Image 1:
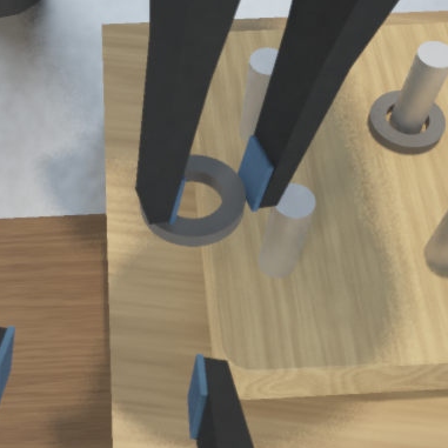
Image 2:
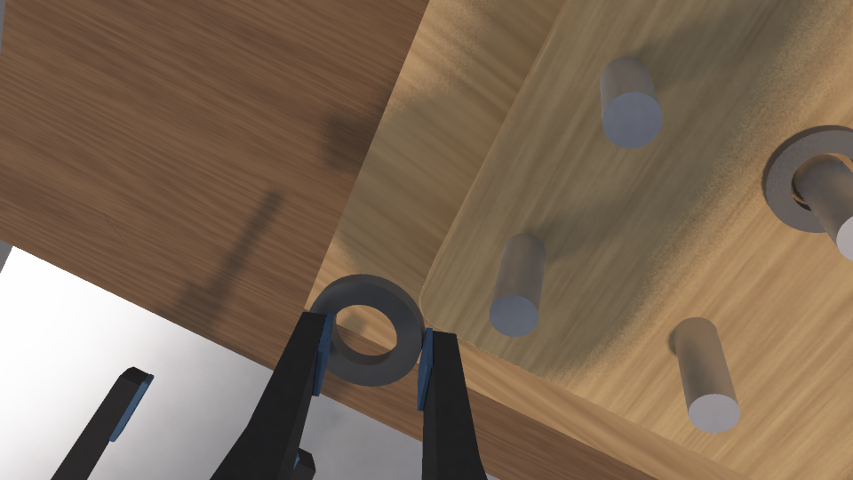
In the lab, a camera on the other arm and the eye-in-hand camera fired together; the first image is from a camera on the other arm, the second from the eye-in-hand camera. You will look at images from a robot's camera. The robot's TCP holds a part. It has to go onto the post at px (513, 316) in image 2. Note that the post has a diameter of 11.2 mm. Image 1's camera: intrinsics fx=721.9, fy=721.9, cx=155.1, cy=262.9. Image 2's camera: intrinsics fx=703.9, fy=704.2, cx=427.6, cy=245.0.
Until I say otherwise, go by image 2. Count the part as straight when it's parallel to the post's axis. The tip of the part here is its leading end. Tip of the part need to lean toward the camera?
Yes

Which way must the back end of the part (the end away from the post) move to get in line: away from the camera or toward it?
Away from the camera

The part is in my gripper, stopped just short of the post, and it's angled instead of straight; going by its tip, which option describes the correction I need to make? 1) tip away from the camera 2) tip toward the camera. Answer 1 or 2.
2

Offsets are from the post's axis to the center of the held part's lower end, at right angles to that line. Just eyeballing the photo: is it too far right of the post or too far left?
It's too far left.
